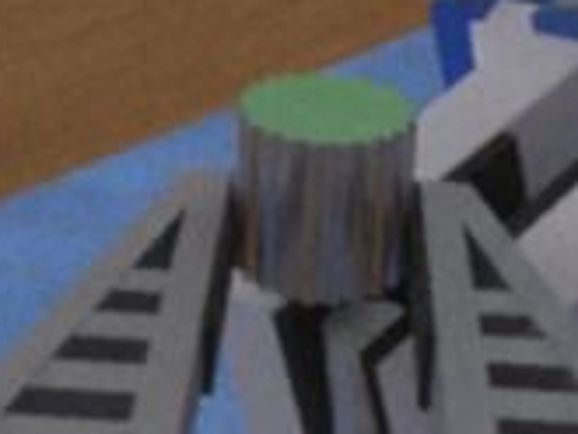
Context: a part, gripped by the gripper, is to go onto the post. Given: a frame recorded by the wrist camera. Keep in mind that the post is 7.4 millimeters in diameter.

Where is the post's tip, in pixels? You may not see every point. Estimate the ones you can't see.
[367, 324]
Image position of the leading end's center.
[319, 258]
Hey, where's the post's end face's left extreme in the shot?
[323, 329]
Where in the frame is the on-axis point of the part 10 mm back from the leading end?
[324, 146]
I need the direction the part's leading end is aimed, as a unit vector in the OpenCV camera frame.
[-0.03, 0.96, 0.27]
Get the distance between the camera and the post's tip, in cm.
11.5 cm
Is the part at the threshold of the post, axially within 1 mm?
no
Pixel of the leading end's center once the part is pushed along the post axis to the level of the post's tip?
[328, 331]
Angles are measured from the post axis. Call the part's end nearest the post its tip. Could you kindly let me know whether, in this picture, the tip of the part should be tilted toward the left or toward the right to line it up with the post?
The tip should be tilted toward the right.
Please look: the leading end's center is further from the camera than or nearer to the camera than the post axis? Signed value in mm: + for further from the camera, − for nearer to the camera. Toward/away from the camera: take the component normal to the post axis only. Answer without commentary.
0
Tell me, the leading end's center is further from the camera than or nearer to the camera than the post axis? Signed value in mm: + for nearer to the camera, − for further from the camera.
0
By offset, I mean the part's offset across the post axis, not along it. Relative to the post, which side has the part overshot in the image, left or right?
Left
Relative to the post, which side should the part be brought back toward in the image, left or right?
Right
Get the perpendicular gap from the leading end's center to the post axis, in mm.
3 mm
